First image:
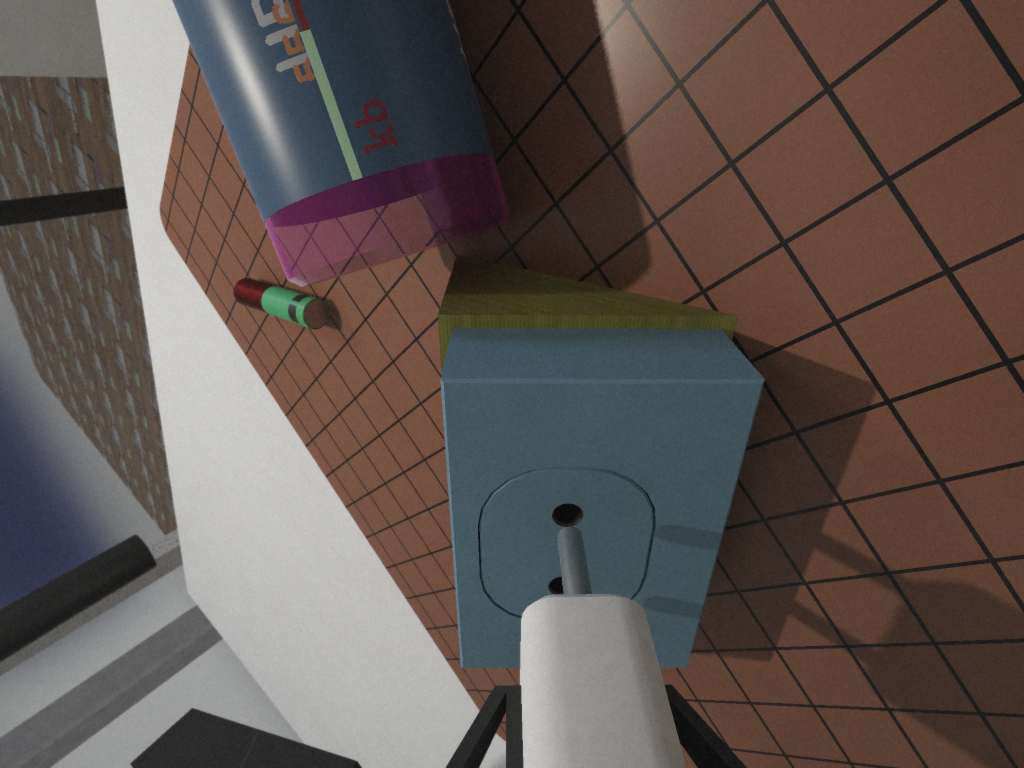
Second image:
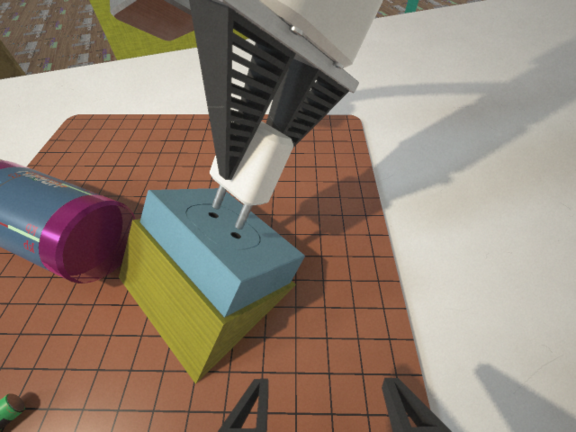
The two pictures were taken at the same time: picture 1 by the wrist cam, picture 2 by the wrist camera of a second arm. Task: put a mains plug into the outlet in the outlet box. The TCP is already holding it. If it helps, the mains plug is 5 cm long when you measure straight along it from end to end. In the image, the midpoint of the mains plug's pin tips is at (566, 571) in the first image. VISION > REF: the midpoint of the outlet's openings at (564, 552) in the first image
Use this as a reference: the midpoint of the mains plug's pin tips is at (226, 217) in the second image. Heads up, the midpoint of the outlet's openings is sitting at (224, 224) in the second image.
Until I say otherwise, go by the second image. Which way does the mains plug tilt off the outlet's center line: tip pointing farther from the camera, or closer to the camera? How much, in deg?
0°
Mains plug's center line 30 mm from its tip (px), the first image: (588, 749)
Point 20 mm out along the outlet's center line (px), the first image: (576, 648)
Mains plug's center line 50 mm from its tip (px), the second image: (263, 125)
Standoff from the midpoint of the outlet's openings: 5 mm
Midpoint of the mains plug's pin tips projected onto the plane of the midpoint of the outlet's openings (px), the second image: (223, 224)
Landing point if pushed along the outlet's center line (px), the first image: (564, 551)
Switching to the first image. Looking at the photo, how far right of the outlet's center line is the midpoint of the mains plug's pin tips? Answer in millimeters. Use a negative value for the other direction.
0
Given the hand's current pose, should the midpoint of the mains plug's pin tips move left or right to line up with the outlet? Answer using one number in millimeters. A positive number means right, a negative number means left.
0
